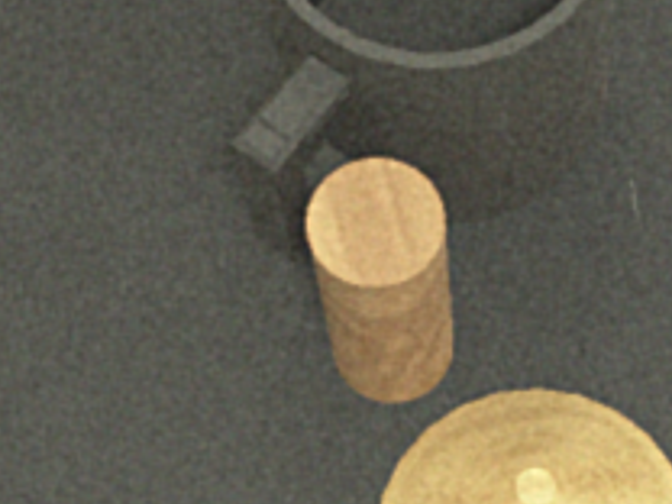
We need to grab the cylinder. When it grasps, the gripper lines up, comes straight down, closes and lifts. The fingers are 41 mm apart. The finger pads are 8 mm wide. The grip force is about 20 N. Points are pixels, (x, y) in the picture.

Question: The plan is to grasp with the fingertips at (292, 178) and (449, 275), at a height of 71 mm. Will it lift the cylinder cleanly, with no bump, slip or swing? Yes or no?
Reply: Yes
